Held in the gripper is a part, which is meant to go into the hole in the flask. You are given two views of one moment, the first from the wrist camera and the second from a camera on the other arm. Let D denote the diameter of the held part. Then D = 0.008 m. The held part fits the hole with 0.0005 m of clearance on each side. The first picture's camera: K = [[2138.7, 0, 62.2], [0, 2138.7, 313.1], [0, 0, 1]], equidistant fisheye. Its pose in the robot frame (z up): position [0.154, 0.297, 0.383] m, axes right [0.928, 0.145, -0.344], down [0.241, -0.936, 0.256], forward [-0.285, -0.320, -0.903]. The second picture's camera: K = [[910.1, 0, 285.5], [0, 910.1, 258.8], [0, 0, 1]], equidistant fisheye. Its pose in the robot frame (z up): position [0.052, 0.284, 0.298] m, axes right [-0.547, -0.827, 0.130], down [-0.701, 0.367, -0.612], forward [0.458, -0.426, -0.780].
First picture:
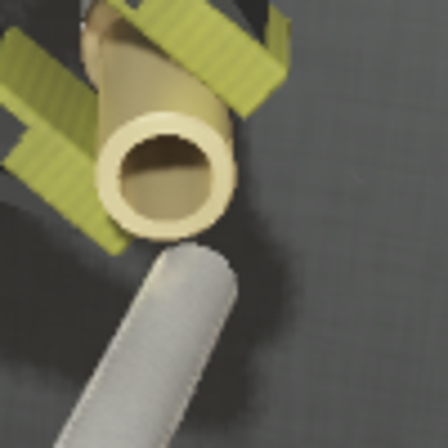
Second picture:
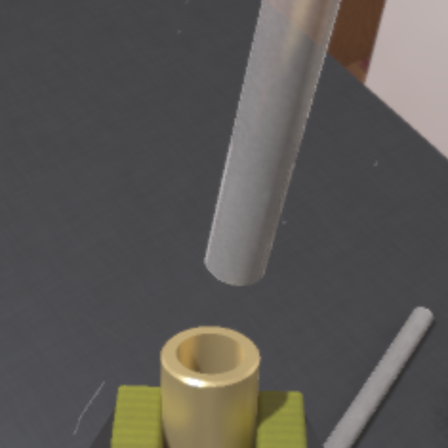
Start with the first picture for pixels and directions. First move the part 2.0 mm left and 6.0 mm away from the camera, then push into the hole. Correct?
No. That move goes the wrong way. Swing the part's rear end 14° right, pivoting on its leading end. Move the part 2.0 mm left and 6.0 mm toward the camera. Then push it straight in.

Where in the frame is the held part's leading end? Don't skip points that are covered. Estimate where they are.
(193, 284)

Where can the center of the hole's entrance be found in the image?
(165, 178)

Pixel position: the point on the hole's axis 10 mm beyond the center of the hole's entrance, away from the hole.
(167, 224)

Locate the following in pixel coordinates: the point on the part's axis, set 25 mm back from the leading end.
(126, 418)

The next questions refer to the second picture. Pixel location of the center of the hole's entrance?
(210, 353)

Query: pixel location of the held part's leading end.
(235, 264)

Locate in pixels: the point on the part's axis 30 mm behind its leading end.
(284, 66)

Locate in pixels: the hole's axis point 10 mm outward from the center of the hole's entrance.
(211, 288)

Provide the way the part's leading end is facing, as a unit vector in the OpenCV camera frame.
[-0.22, 0.73, 0.64]

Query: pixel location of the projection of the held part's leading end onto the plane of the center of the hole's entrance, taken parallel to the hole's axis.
(232, 329)

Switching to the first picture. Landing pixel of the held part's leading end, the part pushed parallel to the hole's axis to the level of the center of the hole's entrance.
(190, 235)

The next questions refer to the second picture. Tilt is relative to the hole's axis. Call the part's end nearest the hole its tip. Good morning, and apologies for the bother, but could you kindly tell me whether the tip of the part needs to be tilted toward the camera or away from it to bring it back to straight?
Toward
